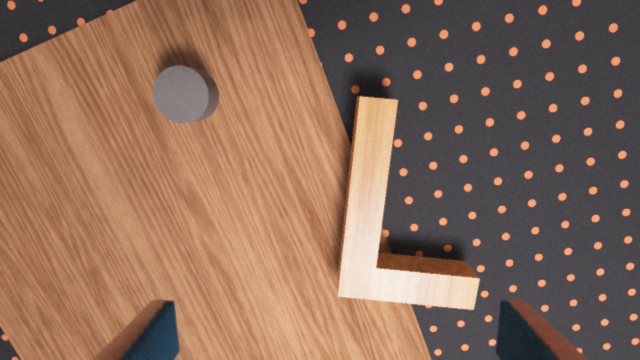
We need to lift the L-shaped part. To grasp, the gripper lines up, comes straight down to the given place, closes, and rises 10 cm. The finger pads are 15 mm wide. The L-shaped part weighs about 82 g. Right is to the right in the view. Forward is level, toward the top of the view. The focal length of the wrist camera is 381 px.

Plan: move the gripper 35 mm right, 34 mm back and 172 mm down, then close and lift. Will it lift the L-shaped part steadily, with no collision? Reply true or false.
true

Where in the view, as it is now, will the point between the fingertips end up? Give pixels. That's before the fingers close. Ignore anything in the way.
[381, 228]

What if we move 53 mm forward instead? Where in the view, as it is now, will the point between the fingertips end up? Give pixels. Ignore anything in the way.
[337, 126]

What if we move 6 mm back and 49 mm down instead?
[334, 266]
